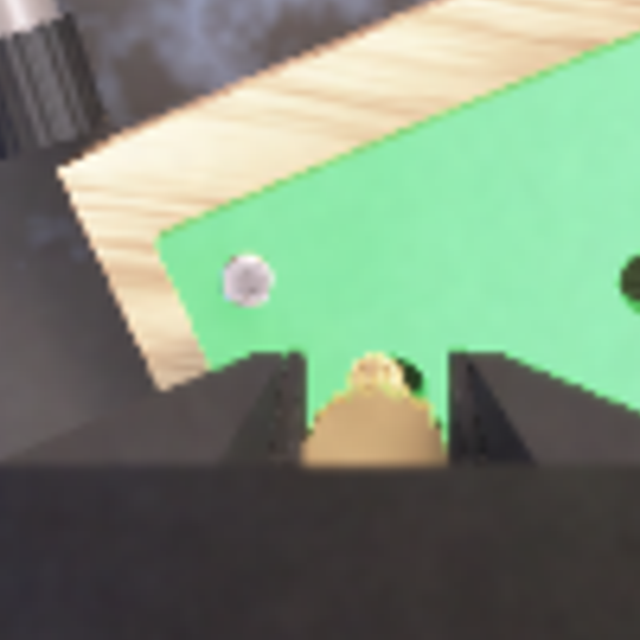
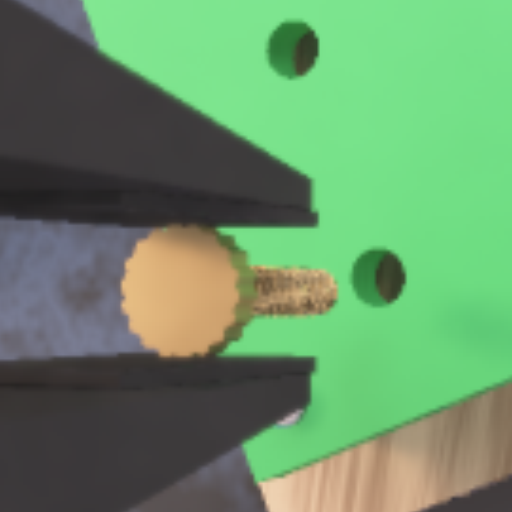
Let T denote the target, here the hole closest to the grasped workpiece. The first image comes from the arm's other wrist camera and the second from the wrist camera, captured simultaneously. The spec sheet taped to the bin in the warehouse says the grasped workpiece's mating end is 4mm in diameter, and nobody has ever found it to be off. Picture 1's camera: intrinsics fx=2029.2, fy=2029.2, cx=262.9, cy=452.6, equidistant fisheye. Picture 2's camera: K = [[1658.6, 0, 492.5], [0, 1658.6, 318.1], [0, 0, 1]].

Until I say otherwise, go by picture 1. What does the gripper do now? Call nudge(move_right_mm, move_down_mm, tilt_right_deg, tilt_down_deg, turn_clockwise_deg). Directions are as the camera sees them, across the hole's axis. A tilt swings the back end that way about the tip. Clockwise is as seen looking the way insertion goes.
nudge(1.3, 2.4, 0, 0, 0)
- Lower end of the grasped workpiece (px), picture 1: (375, 379)
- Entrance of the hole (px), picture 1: (392, 388)
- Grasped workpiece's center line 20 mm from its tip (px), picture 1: (376, 456)
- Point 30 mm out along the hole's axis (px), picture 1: (396, 507)
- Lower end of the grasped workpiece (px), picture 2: (317, 292)
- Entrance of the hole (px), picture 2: (378, 277)
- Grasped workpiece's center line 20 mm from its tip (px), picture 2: (193, 291)
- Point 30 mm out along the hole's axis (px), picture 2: (200, 272)
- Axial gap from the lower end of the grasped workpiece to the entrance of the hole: 6.8 mm
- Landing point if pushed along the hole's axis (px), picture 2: (352, 292)
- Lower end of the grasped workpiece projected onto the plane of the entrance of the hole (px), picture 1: (375, 358)

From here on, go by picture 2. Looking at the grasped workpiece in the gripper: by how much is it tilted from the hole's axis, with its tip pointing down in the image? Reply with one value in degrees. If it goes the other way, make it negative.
0

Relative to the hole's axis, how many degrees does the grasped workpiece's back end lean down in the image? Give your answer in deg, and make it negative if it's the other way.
0
